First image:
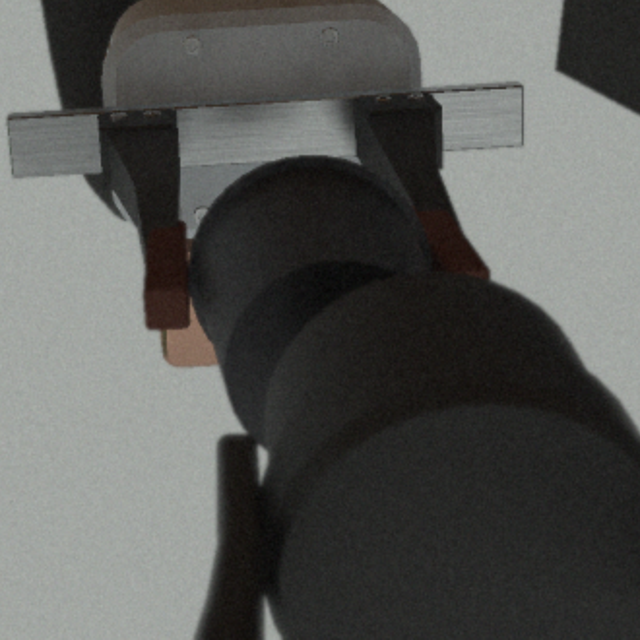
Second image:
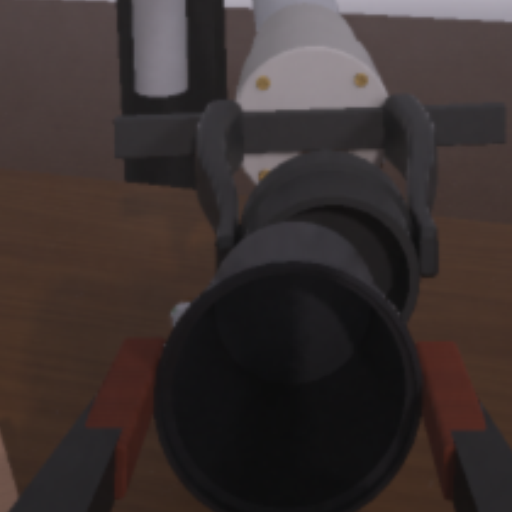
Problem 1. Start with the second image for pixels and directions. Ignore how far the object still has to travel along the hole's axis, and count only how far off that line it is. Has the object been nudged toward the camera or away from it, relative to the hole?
Toward it

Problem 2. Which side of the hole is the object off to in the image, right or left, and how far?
Left, 8.0 mm

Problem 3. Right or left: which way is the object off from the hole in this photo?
It's off to the left.

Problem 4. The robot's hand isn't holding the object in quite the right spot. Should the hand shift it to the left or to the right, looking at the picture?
It should shift it to the right.

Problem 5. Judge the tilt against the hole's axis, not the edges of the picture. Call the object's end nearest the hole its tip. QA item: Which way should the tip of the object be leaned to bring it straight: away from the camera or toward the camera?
The tip should be leaned 5° toward the camera.

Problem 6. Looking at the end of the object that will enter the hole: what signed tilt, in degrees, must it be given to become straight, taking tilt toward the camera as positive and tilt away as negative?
5°
